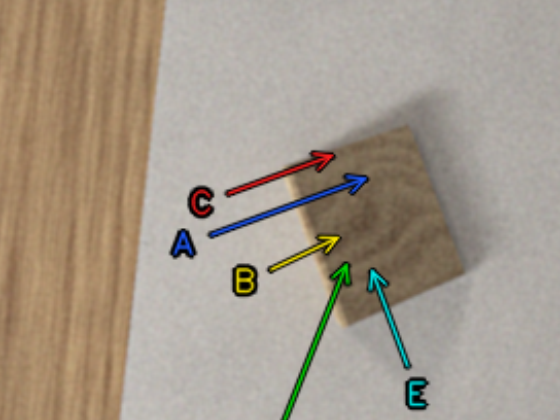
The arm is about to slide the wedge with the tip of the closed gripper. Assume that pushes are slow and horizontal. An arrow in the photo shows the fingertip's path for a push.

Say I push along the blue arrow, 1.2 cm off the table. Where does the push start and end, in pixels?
From (211, 234) to (364, 178)

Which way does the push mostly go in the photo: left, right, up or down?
right

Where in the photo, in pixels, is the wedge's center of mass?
(357, 228)

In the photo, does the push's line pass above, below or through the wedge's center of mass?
Above it

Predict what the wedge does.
It slides, and turns clockwise by about 50° (seen from above).
